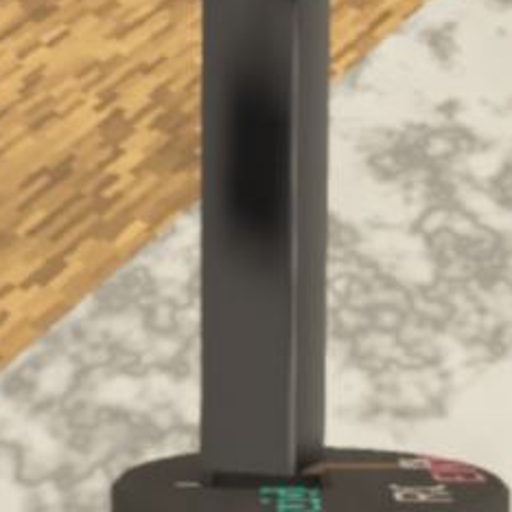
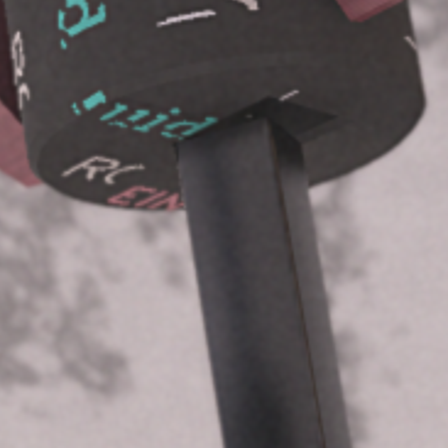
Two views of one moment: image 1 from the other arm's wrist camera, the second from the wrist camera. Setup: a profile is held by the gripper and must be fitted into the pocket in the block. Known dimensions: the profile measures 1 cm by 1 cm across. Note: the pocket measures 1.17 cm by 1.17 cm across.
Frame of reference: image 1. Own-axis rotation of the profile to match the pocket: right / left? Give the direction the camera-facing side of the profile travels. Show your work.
Across its tip, its midline runs from [218, 460] to [310, 467]
Matched to the pocket, that would run from [213, 463] to [313, 464]
So it's rolled about 21° left
Final answer: Right
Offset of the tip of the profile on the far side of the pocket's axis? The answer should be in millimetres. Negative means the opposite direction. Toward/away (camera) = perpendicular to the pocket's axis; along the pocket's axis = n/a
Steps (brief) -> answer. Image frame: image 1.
Image 1: tip at [263, 463], pocket at [265, 475]
Image 2: tip at [239, 144], pocket at [263, 132]
Let g be the gap along the axis, d the offset away from image 1's camera, and s the offset to the right in image 1
s ≈ -0.2 mm
In image 1 it looks 1.2 mm out along the axis: 0.98 g + 0.18 d = 1.2
In image 2 it looks -2.5 mm across the axis (right is positive): 0.64 d - 0.77 s = -2.5
Solving: g = 2.0 mm, d = -4.1 mm
Final answer: -4.1
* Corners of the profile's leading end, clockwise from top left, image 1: [196, 468], [237, 453], [327, 459], [293, 476]
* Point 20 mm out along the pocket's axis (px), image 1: [267, 282]
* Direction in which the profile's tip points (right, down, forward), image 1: [-0.01, 1.00, 0.08]
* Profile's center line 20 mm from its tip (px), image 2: [272, 343]
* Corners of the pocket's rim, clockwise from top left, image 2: [181, 143], [267, 100], [343, 122], [259, 160]
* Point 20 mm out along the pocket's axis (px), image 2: [295, 325]
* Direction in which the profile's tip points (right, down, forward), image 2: [-0.16, -0.98, 0.09]
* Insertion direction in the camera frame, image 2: [-0.16, -0.98, 0.09]
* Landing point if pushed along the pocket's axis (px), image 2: [236, 125]
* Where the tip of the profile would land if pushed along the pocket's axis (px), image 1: [263, 483]
